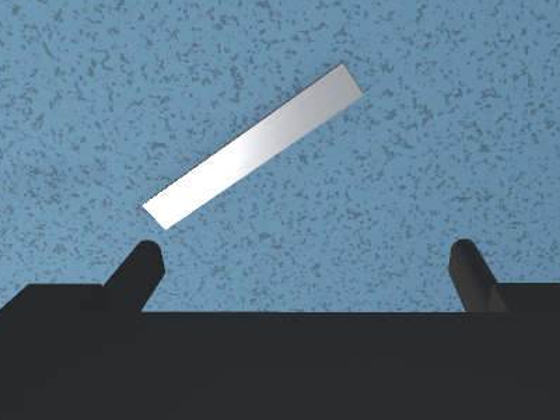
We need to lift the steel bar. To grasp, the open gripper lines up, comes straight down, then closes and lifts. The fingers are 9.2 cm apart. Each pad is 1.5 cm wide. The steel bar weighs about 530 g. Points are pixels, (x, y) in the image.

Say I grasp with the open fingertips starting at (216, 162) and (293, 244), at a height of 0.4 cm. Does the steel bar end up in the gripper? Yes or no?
No
